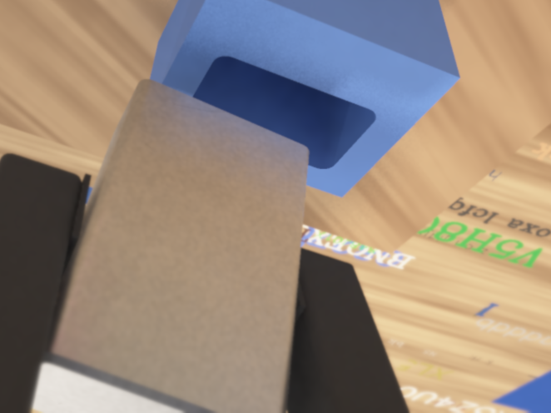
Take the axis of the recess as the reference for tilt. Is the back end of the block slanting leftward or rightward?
It slants leftward.

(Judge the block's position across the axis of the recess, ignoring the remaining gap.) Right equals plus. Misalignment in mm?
-11.4 mm

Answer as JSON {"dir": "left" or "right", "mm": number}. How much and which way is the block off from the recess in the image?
{"dir": "left", "mm": 11.4}

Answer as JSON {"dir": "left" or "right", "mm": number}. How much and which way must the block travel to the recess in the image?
{"dir": "right", "mm": 11.4}

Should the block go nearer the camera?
No
